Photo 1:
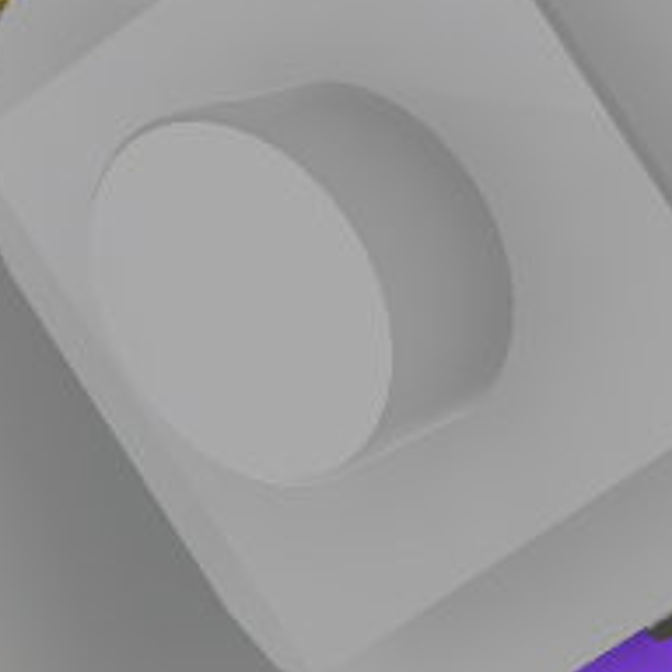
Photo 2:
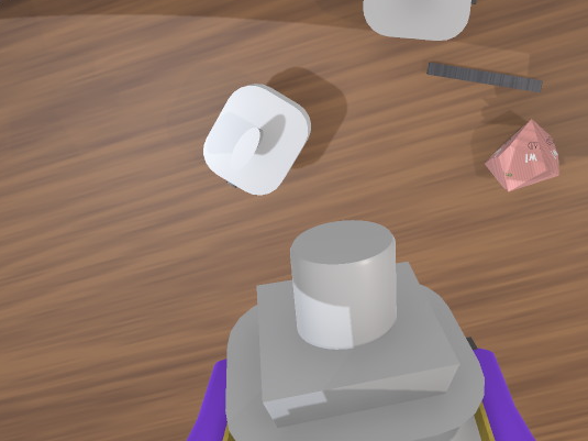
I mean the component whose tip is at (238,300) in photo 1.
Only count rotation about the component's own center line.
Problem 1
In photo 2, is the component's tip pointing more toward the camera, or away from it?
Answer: Toward
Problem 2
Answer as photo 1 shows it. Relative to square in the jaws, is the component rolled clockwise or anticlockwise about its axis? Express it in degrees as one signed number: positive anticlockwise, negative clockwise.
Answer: 10.1
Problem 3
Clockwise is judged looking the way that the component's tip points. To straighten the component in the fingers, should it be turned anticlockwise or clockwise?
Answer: Anticlockwise
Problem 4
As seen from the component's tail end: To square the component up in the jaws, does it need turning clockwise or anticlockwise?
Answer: Anticlockwise
